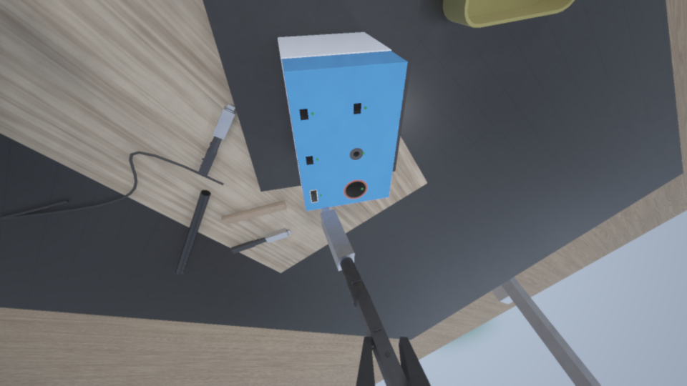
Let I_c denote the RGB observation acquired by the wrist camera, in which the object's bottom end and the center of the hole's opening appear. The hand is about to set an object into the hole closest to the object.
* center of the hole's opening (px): (309, 160)
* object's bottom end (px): (325, 211)
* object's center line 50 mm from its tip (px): (357, 290)
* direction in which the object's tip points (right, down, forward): [-0.33, -0.62, 0.72]
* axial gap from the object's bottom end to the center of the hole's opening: 52.1 mm
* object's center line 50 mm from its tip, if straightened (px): (345, 294)
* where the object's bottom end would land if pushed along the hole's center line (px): (312, 160)
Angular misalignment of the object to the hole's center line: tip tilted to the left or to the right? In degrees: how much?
left, 6.4°
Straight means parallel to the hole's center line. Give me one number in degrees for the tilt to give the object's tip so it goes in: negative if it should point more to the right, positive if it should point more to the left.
-6.4°
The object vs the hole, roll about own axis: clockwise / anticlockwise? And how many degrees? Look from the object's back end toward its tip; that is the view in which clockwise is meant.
Unclear from this view: probably between 5.0° clockwise and 27.0° anticlockwise. I'd look again from closer, or from another side.
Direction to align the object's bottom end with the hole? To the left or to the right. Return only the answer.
left
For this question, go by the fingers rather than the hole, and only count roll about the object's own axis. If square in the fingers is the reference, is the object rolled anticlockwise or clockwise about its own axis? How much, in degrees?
Hard to tell from this view: probably between 14.0° clockwise and 18.0° anticlockwise. A closer look or another angle would help.
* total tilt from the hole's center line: 6.4°
